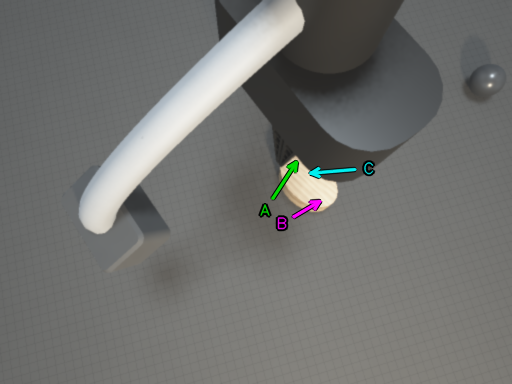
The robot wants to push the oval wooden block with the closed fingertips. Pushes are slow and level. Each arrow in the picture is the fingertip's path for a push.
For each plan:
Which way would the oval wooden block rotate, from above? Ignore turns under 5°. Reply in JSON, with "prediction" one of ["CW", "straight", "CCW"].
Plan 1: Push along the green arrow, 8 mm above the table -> {"prediction": "CW"}
